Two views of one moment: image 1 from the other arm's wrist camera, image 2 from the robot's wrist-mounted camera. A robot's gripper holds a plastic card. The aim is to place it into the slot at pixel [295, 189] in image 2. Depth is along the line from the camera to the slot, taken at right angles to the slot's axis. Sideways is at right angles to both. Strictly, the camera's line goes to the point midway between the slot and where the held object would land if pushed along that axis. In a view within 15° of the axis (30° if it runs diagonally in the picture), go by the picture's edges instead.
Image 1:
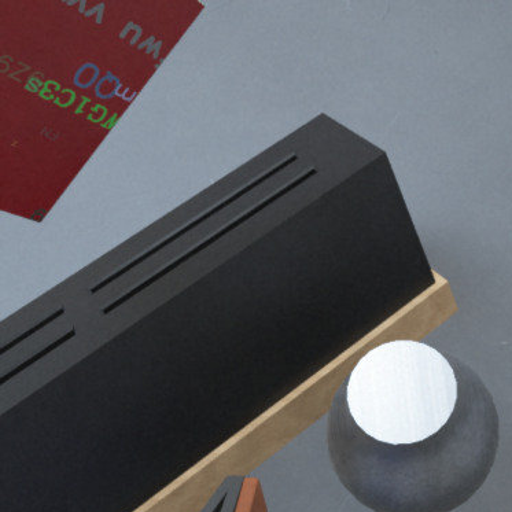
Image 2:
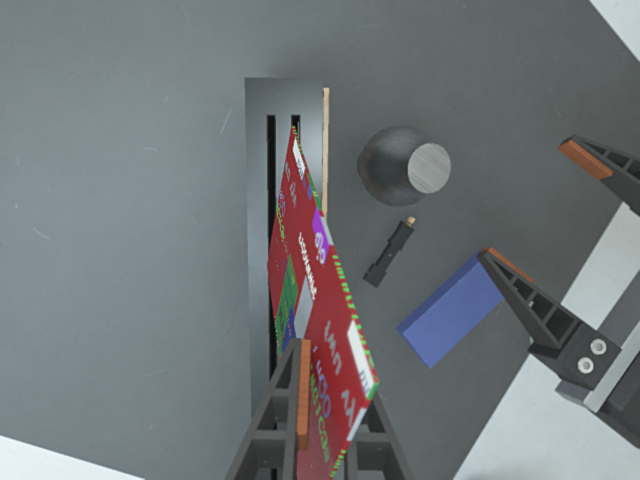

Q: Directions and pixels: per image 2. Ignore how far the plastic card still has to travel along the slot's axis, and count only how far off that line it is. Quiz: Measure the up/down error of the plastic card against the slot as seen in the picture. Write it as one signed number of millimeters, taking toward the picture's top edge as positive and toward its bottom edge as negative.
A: -1.8 mm

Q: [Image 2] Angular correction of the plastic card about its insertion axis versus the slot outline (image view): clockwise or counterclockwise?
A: counterclockwise

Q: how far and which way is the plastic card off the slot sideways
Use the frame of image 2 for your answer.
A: 3.5 mm left

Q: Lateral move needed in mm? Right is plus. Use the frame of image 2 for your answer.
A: 3.5 mm

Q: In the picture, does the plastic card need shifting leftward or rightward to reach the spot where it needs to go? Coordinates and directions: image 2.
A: It needs shifting rightward.

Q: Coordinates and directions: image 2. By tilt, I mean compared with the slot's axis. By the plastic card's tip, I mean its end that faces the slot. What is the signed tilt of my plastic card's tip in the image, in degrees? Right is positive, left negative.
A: -11°

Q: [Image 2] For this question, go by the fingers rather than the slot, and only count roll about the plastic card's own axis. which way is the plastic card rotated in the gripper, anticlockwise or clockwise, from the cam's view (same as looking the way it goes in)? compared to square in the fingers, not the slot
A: clockwise

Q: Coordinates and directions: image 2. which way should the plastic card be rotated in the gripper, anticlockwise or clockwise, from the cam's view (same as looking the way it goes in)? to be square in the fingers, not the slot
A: anticlockwise

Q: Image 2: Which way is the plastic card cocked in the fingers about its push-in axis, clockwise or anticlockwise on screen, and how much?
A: clockwise, 12°

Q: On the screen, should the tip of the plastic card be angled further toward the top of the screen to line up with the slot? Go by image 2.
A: No

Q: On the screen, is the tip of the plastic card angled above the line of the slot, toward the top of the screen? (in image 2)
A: Yes

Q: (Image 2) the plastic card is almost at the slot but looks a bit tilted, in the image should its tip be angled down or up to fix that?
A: its tip should be angled down.
